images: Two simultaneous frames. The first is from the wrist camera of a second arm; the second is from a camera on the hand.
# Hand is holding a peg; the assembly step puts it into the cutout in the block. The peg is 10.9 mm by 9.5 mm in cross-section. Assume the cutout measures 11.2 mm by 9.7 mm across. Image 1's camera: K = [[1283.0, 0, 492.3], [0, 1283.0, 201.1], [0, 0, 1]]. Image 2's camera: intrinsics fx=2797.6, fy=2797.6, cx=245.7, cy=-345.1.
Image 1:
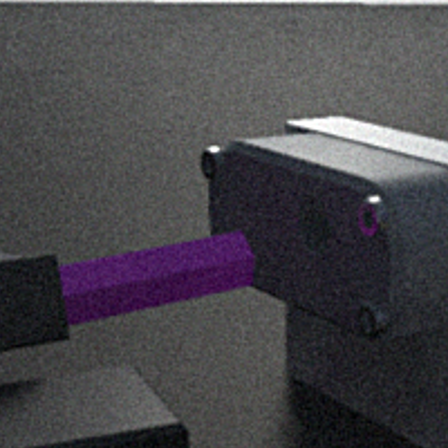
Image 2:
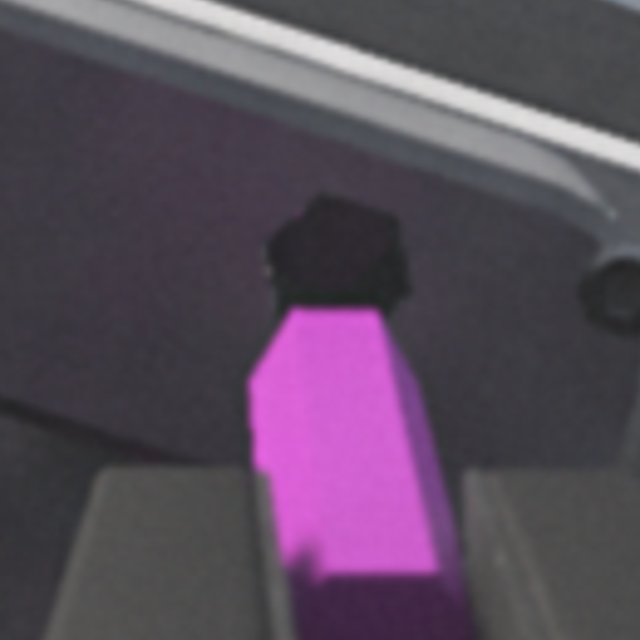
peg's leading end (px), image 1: (239,259)
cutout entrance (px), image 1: (313,224)
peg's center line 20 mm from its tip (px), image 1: (128,282)
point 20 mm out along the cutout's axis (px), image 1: (211,239)
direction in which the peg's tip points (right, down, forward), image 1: [0.77, -0.16, 0.62]
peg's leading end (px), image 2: (333,382)
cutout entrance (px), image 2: (338,269)
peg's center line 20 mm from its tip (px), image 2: (351,486)
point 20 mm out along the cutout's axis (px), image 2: (358,340)
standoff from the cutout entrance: 0.015 m
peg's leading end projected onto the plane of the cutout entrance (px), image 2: (320,326)
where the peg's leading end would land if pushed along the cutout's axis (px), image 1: (313,248)

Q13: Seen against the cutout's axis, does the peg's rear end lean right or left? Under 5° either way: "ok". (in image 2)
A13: ok

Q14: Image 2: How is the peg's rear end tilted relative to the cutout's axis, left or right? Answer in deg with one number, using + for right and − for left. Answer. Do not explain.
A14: -0.8

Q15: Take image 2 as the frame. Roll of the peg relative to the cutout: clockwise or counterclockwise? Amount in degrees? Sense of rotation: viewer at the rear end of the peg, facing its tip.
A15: 17.9° counterclockwise

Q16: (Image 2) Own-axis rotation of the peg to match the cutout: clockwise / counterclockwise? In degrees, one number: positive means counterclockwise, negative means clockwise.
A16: -17.9

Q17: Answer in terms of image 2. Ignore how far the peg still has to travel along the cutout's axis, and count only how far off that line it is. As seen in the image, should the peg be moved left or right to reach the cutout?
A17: Right

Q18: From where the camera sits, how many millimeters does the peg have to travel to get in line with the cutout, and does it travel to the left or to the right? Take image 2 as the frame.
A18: 1 mm, to the right

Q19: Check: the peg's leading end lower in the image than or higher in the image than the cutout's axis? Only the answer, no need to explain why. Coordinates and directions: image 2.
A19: lower

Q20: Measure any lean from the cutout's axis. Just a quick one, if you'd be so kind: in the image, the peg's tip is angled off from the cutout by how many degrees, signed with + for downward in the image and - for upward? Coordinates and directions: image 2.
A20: -2.4°

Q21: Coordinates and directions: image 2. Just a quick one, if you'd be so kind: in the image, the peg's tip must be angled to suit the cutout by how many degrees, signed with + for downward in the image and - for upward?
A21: +2.4°

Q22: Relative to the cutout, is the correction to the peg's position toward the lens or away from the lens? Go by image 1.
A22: Toward the lens
